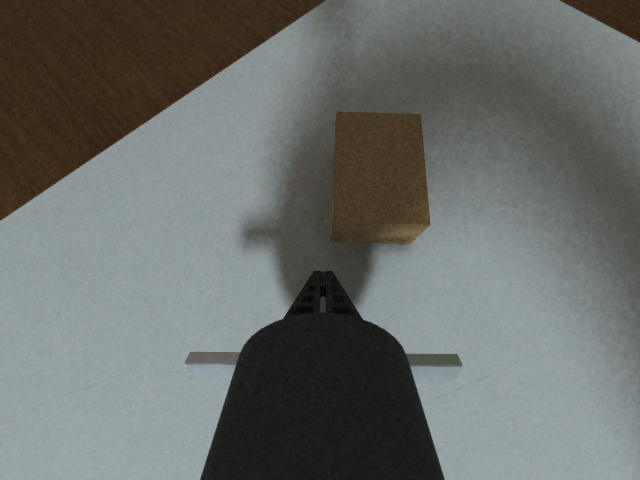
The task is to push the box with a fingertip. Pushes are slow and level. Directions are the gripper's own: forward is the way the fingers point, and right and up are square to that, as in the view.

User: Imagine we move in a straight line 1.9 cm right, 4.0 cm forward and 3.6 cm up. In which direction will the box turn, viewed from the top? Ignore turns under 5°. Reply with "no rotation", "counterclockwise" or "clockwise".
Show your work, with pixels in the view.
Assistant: The push goes from [323, 276] to [351, 198].
In the view, it goes mostly up.
The center of mass is at [374, 180]. Projected to the push's height, it's at [372, 185].
The push's line passes left of the center of mass.
Pushing up, left of the center of mass, turns it clockwise.
Answer: clockwise

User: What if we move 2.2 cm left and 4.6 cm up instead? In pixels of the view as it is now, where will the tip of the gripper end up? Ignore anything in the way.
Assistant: [283, 208]
